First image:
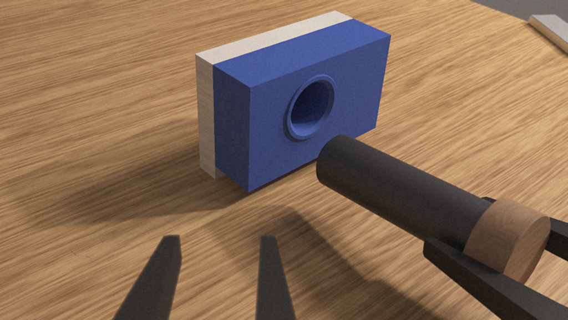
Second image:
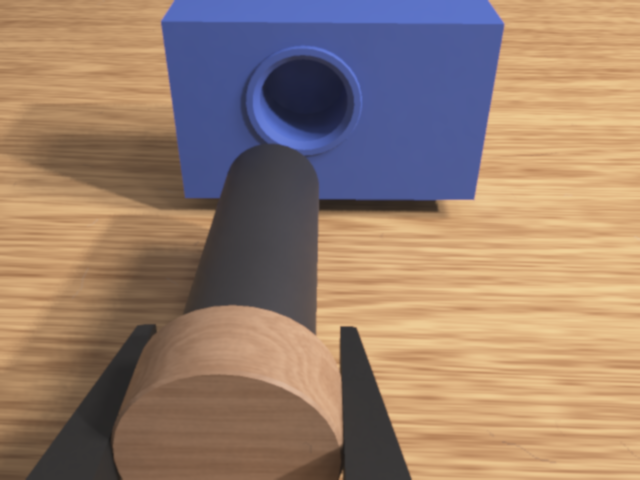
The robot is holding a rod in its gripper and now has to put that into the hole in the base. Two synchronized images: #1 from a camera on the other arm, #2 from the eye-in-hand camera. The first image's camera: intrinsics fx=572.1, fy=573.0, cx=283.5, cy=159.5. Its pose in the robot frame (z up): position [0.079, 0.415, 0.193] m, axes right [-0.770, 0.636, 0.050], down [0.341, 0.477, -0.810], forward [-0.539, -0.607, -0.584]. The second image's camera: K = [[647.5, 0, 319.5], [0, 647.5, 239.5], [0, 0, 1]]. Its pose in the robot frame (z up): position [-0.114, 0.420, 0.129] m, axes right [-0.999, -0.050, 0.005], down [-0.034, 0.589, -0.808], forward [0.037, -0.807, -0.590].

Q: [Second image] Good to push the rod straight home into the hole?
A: Not yet. Swing the rod's tail end 6° further from the camera, pivoting on its tip. Shift the rod 7 mm to the right and 15 mm nearer to the camera. Then push it straight in.
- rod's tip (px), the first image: (332, 158)
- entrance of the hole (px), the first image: (313, 108)
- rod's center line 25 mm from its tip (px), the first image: (371, 178)
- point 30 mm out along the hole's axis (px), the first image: (356, 133)
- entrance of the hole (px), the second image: (303, 104)
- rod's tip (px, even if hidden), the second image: (273, 184)
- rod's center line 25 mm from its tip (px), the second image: (266, 225)
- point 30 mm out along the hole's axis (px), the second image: (300, 150)
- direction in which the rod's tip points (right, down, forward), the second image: [0.01, -0.50, 0.86]
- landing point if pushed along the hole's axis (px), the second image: (278, 145)
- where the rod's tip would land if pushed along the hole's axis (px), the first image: (299, 137)
